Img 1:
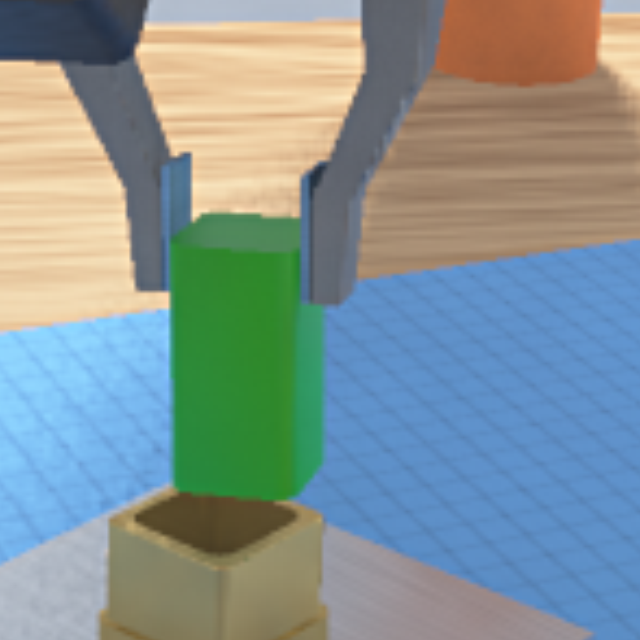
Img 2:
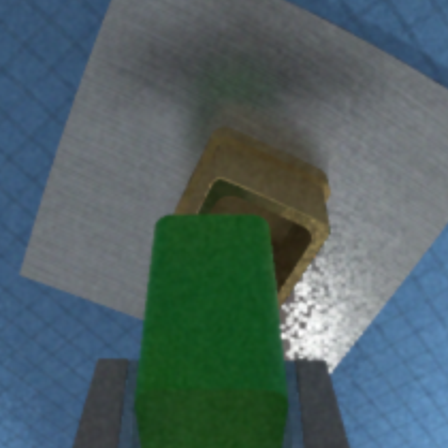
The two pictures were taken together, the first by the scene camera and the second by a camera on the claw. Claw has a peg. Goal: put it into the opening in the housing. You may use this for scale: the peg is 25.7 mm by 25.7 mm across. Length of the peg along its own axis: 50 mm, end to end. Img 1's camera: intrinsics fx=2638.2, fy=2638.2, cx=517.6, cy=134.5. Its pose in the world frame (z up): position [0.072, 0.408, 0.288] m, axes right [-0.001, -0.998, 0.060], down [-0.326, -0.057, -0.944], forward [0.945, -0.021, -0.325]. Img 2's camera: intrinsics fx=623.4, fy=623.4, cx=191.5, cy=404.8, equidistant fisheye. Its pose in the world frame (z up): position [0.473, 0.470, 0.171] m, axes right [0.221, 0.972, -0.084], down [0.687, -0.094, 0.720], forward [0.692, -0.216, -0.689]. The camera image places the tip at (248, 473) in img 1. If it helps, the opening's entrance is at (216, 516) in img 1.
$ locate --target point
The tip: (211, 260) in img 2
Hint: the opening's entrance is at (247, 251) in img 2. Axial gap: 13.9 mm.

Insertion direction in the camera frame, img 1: [-0.06, 0.94, 0.33]
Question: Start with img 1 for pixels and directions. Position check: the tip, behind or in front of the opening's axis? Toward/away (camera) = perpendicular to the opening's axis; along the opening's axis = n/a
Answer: In front
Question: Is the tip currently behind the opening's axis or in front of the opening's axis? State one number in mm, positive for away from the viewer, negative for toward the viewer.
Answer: -8
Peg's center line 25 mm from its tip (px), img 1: (248, 354)
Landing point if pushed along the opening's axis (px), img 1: (247, 536)
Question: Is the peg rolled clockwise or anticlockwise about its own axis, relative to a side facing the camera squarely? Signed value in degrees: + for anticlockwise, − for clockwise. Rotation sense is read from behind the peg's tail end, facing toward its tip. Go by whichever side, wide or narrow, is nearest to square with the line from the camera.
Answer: -17
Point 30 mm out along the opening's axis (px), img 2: (245, 324)
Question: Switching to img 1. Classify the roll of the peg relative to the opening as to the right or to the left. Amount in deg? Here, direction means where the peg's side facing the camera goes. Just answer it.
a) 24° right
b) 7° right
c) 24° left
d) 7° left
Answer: a
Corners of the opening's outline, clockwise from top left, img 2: (222, 190), (317, 232), (269, 306), (180, 270)
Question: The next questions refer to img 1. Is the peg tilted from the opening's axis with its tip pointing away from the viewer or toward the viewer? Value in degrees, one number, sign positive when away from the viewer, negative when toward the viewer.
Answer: -6
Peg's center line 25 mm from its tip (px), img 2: (211, 335)
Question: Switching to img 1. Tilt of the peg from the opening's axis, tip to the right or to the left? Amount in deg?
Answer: 2° right
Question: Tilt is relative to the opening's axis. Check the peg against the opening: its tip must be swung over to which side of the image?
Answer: Left
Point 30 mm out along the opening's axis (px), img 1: (220, 382)
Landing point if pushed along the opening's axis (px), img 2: (215, 230)
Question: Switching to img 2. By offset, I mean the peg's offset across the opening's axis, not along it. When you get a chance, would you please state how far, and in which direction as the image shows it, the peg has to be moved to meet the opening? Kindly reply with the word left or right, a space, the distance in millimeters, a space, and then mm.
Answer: right 9 mm
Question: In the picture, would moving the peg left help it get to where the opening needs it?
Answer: No
